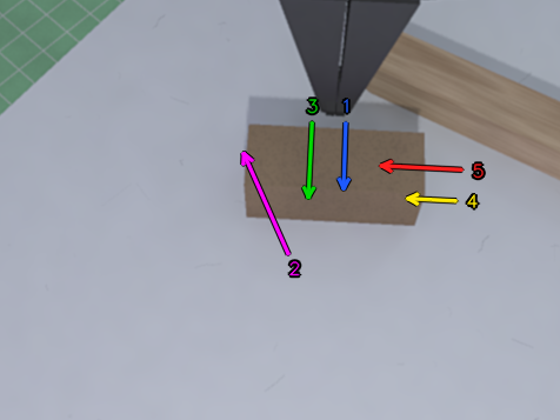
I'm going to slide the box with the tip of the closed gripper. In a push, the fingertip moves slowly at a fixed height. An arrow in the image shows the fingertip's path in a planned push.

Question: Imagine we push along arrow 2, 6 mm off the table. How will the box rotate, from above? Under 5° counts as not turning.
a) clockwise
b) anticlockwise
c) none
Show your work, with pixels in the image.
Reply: The push goes from (288, 253) to (243, 153).
In the image, it goes mostly up.
The center of mass is at (333, 176). Projected to the push's height, it's at (332, 187).
The push's line passes left of the center of mass.
Pushing up, left of the center of mass, turns it clockwise.
Answer: a
